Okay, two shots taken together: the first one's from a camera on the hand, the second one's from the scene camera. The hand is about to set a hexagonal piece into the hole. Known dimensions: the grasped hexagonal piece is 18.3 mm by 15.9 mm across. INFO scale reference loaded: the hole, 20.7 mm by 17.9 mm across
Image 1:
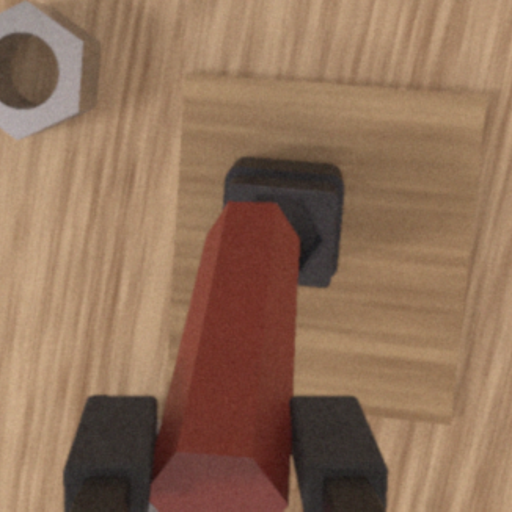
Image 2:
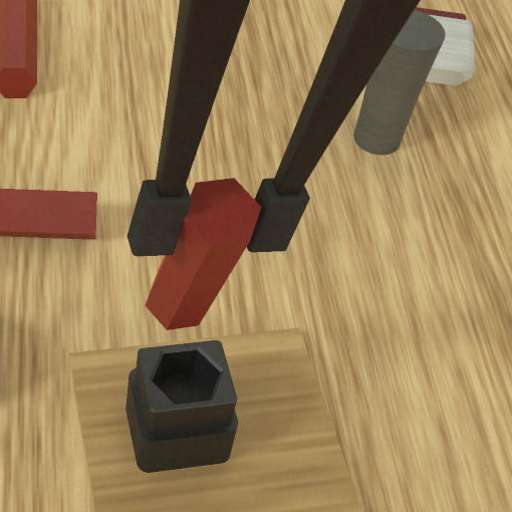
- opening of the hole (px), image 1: [278, 236]
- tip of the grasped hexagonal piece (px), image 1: [252, 237]
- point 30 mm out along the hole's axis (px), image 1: [270, 274]
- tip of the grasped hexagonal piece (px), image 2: [176, 301]
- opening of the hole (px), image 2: [186, 374]
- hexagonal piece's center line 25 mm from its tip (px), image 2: [193, 268]
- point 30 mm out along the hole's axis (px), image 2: [197, 312]
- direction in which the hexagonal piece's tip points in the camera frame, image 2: [-0.13, 0.34, 0.93]
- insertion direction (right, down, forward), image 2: [-0.05, 0.63, 0.78]
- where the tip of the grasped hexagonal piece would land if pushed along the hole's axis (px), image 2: [168, 358]
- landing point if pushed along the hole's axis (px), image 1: [262, 207]
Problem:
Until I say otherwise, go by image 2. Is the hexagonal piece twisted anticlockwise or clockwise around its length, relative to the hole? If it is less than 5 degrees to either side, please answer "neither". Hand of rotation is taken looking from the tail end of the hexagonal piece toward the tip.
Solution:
neither
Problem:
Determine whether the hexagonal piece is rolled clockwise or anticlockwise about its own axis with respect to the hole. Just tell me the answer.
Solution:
anticlockwise
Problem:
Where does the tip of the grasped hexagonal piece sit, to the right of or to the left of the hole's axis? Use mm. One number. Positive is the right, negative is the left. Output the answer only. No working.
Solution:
-6
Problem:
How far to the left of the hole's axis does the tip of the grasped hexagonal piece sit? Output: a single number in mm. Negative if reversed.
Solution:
6
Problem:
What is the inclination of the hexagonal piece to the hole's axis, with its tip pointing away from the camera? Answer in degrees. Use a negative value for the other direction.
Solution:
18
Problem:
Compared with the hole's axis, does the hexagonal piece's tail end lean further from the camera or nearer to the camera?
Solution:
nearer
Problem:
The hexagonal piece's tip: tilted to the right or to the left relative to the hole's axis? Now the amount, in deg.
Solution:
7 degrees left
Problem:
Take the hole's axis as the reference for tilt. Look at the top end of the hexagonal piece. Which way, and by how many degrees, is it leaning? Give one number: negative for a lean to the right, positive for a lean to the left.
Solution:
-7°
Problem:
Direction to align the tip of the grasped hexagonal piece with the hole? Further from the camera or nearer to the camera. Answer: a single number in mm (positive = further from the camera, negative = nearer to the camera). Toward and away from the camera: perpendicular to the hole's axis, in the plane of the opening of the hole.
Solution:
-5
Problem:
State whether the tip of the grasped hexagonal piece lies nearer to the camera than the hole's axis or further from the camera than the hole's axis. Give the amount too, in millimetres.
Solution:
5 mm further
